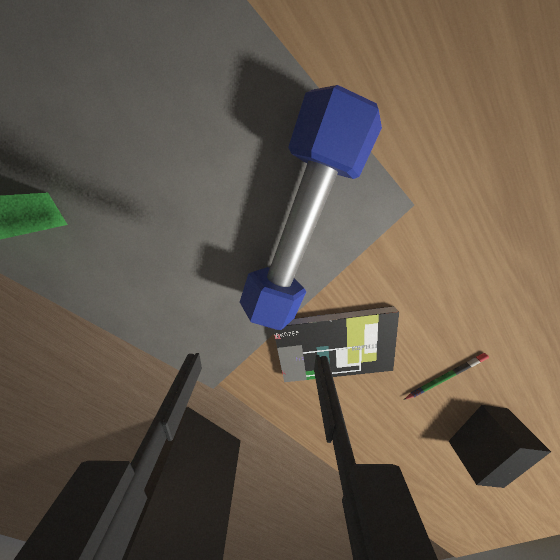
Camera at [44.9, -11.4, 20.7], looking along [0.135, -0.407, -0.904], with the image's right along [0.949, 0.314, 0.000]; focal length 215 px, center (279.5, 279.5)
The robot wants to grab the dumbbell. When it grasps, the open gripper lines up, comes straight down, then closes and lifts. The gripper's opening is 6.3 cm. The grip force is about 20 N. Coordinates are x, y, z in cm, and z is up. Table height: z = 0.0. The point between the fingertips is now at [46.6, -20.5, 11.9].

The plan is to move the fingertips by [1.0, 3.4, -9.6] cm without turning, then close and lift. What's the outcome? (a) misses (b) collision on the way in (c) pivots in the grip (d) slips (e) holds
c

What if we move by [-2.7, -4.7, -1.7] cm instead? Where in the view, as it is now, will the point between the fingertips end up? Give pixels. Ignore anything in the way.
[204, 380]

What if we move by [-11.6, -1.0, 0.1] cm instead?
[27, 322]

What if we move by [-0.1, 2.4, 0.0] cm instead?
[268, 327]

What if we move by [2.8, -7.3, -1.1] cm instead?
[268, 426]

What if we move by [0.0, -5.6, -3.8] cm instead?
[243, 373]

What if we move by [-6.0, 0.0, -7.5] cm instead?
[196, 275]

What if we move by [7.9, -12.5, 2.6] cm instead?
[312, 534]
